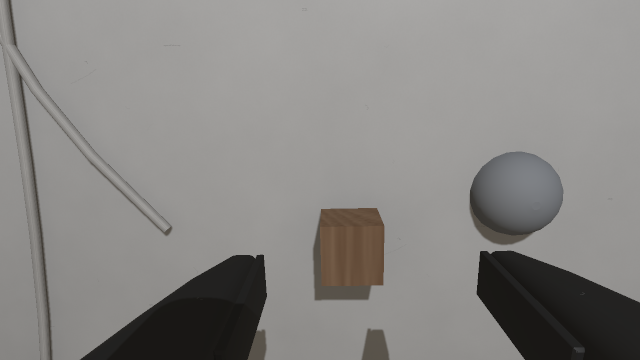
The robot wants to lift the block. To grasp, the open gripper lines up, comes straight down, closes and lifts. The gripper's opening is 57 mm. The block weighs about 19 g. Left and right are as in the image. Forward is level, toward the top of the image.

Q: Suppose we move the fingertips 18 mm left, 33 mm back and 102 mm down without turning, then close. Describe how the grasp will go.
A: A finger hits the block on the way in.

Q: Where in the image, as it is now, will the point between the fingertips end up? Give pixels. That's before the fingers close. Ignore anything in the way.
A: (316, 237)

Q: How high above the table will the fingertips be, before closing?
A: 6 mm
